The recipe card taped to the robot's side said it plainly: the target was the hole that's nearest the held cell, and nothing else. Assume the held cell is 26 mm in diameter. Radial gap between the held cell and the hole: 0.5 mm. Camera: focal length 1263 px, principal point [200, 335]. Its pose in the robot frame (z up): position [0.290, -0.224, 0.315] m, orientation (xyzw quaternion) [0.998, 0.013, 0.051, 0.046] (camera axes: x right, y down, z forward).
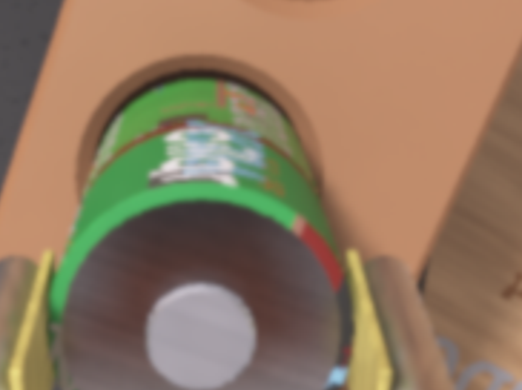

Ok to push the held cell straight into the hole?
Yes. It's lined up and straight, so guide it straight in.
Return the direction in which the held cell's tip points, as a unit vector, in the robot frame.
[0.09, 0.27, -0.96]
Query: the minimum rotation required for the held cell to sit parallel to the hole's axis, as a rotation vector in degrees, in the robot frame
[0, 0, 0]
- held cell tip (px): [200, 187]
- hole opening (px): [199, 179]
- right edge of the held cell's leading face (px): [308, 187]
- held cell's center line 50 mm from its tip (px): [200, 334]
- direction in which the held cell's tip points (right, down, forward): [0.00, -0.36, 0.93]
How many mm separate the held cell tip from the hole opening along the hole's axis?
Can't tell exactly when looking along the axis: about 0 to 14 mm. A side view would help.
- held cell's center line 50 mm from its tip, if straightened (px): [201, 334]
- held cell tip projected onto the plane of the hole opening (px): [200, 178]
